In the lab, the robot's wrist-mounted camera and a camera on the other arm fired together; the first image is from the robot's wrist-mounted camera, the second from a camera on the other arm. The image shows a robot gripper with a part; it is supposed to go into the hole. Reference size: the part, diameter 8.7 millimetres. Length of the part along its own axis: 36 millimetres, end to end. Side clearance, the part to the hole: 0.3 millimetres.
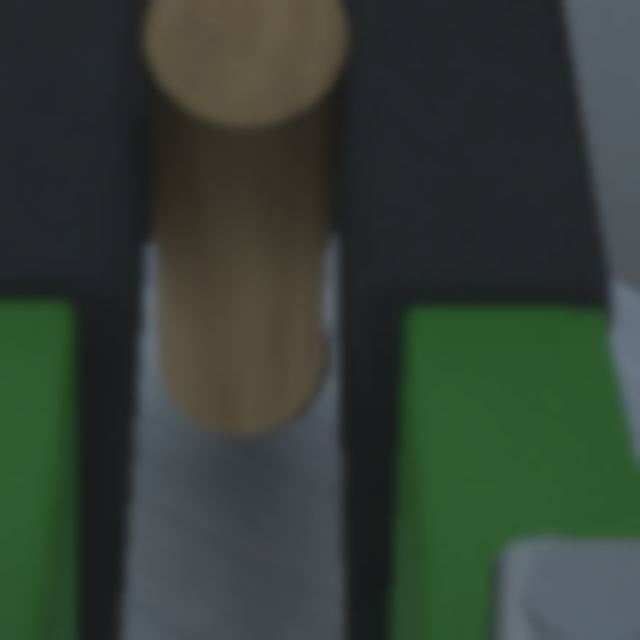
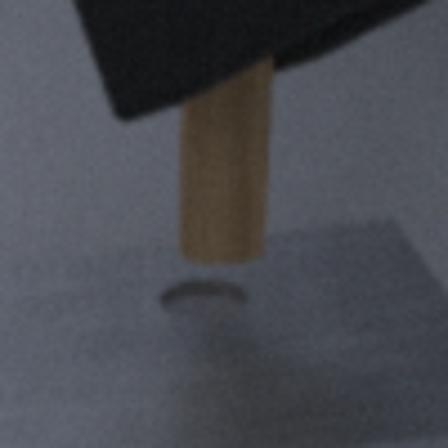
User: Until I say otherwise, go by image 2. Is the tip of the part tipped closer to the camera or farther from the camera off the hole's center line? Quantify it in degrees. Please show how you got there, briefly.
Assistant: If it were straight, the part would be seen about 64° from end-on
It's seen about 66° from end-on
Its back end leans 66 - 64 = 2° farther from the camera, so its tip points closer to the camera
Answer: Closer, 2 degrees

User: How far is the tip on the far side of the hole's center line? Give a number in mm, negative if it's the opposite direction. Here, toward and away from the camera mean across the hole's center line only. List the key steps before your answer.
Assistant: Image 2: tip at (221,247), hole at (204,298)
Image 1: tip at (239,354), hole at (249,351)
Let g be the gap along the axis, d the offset away from image 2's camera, and s the offset to the right in image 2
s ≈ 1.7 mm
In image 2 it looks 5.1 mm out along the axis: 0.89 g + 0.45 d = 5.1
In image 1 it looks -0.5 mm across the axis (right is positive): 0.74 d + 0.68 s = -0.5
Solving: g = 6.9 mm, d = -2.2 mm
Answer: -2.2
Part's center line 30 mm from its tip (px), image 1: (244,97)
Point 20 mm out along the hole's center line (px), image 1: (238,201)
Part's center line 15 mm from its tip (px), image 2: (225,103)
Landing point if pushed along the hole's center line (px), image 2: (220,308)
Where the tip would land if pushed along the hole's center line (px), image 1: (243,401)

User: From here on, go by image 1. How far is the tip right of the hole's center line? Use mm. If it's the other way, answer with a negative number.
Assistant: -0.5

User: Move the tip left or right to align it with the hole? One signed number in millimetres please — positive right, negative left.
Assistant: +0.5

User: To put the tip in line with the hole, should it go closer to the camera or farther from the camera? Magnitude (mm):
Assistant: Farther, 2.8 mm
